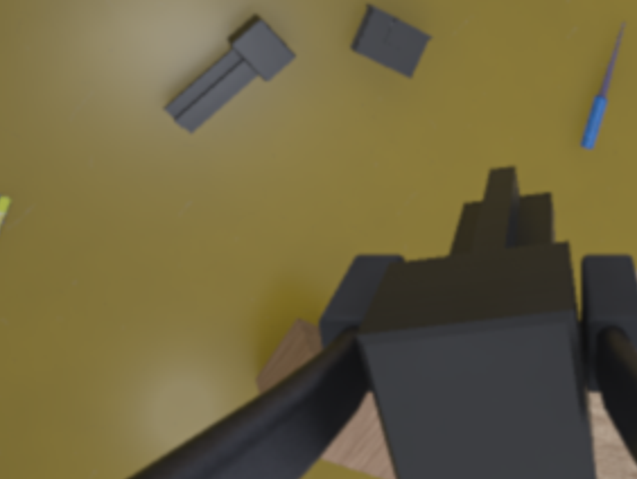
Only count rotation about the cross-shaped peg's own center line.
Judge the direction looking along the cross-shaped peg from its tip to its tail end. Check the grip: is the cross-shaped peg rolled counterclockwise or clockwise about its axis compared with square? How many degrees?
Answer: clockwise, 8°
